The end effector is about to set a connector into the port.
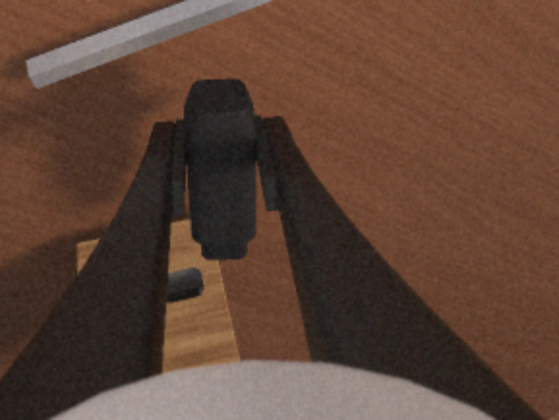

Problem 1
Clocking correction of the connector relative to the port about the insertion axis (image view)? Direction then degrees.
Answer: CCW 9 deg
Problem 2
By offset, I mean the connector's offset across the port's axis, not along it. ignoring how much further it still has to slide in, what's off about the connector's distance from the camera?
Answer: it's too close
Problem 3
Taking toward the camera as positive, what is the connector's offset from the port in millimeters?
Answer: 4.9 mm
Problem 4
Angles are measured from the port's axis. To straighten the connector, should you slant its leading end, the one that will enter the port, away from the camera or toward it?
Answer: away
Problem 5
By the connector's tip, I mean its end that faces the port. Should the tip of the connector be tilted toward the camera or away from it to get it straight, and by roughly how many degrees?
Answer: Away from the camera, 4°
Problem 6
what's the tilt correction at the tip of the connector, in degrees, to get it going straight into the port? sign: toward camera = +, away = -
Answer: -4°
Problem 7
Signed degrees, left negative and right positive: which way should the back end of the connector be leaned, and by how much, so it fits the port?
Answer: -2°
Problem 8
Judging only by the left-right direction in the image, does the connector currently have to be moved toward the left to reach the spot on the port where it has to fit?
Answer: Yes
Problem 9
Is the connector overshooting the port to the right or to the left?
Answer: right
